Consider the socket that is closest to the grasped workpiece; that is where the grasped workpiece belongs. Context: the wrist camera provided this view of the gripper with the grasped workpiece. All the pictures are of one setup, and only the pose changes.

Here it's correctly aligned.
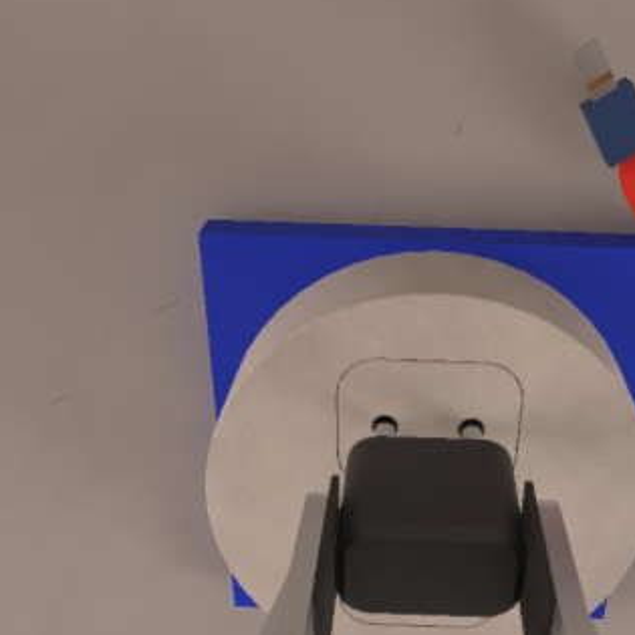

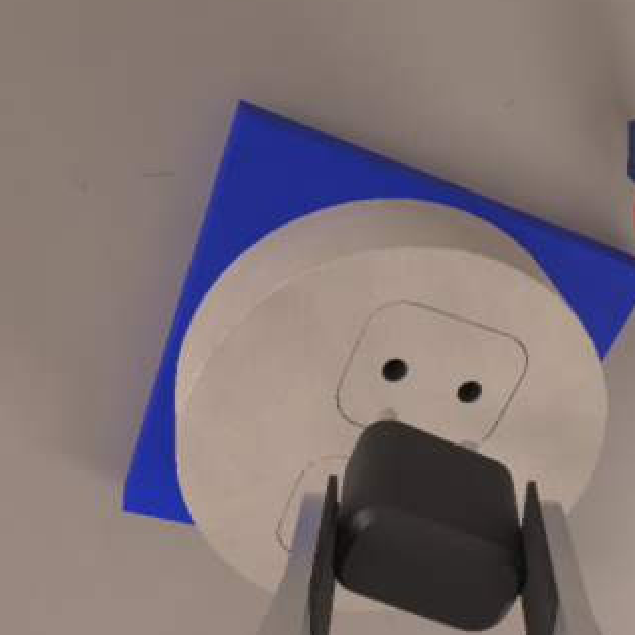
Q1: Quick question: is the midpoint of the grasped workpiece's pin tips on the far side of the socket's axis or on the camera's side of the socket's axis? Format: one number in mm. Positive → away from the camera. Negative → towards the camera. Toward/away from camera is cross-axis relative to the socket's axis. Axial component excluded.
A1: 3
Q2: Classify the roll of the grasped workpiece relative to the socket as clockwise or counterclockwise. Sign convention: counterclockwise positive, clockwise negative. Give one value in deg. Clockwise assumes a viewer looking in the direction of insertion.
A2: 0
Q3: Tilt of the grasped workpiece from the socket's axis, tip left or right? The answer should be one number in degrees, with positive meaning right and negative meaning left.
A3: 9
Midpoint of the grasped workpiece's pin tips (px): [428, 432]
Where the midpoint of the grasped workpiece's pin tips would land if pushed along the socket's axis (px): [416, 401]
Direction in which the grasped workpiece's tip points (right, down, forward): [0.02, -0.57, 0.82]

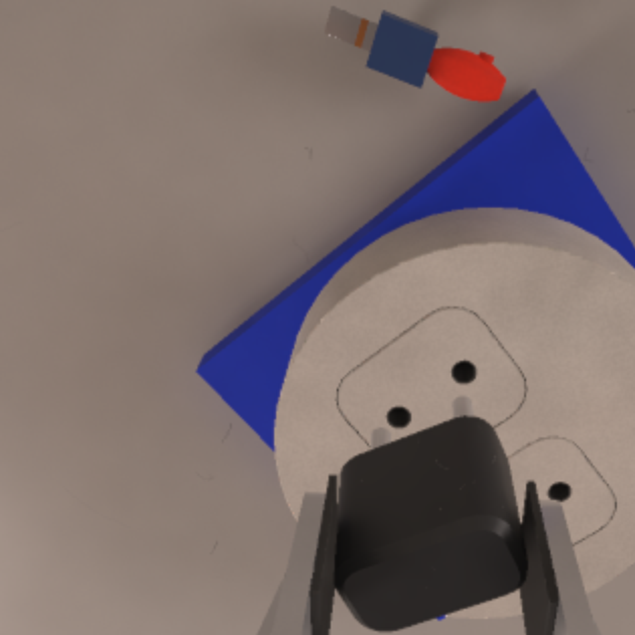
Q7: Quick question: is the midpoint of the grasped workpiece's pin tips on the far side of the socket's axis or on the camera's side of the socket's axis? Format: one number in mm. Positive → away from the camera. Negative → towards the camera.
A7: -3
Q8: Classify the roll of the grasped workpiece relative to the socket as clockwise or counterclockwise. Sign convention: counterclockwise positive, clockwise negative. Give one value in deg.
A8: -14
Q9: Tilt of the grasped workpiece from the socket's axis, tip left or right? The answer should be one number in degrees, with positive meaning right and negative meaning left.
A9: -2
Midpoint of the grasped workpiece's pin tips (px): [420, 419]
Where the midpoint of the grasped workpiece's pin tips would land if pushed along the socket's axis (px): [421, 384]
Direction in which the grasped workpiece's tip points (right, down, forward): [-0.02, -0.64, 0.77]
